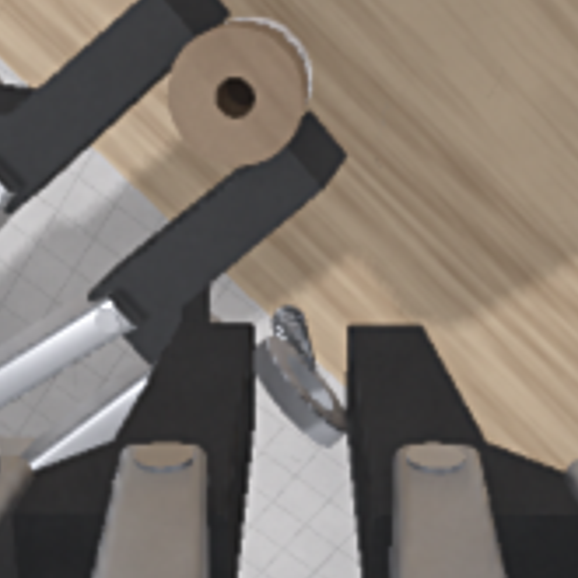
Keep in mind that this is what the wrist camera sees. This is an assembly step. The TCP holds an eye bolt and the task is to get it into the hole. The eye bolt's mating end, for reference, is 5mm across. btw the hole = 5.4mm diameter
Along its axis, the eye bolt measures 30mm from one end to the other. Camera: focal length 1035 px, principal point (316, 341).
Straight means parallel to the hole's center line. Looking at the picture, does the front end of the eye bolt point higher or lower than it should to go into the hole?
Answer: higher

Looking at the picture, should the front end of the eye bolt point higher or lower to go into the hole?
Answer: lower

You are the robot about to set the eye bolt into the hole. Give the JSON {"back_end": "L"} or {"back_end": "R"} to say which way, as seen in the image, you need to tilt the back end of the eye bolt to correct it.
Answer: {"back_end": "L"}

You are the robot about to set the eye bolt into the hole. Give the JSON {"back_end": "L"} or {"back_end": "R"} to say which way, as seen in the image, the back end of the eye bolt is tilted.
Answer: {"back_end": "R"}

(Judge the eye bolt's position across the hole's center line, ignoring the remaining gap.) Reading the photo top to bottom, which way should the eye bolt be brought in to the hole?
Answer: Toward the top

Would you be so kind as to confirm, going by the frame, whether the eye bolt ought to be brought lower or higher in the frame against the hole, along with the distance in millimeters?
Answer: Higher, 30.7 mm

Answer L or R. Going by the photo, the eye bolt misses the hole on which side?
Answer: R
